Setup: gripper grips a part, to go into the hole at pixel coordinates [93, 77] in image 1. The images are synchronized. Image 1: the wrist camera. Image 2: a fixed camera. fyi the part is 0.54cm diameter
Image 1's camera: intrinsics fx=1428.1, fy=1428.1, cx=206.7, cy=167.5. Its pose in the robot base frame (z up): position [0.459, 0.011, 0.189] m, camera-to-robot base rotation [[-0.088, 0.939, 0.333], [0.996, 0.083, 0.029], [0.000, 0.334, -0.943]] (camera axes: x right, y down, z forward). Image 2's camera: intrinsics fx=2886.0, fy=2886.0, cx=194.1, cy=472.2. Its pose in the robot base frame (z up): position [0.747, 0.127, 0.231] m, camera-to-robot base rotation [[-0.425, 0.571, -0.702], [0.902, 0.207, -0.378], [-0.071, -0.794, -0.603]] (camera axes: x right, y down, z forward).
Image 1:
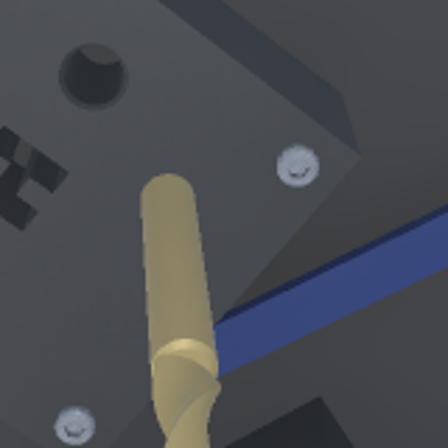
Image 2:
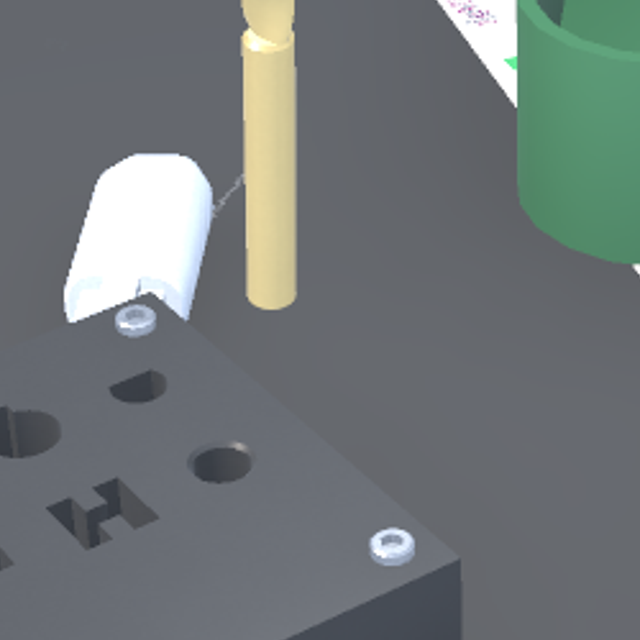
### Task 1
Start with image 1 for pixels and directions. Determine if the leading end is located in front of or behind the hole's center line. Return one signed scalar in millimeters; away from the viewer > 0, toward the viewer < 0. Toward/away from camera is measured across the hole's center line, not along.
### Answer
2.8
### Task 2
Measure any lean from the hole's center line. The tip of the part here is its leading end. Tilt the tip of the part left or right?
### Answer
Right
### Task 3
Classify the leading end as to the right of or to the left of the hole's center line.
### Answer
right
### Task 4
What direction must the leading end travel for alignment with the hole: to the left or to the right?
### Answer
left
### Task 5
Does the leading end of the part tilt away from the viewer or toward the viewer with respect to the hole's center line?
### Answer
toward
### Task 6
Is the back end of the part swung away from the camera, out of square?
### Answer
Yes
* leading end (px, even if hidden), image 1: (167, 196)
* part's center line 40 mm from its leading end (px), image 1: (189, 411)
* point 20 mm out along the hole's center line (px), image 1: (79, 129)
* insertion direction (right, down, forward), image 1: [0.00, -0.33, 0.94]
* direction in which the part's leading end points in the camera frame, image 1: [-0.07, -0.39, 0.92]
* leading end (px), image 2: (271, 297)
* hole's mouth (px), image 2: (221, 461)
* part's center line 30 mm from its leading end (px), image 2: (268, 68)
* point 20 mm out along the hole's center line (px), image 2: (210, 321)
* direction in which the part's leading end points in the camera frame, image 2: [0.03, 0.75, 0.66]
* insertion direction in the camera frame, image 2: [0.07, 0.79, 0.60]
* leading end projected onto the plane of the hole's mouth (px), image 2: (284, 497)
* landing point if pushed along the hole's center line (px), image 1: (173, 114)
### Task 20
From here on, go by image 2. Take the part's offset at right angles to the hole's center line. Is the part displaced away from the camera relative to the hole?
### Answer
No
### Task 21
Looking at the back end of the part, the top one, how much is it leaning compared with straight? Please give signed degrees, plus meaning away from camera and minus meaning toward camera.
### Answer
-4°
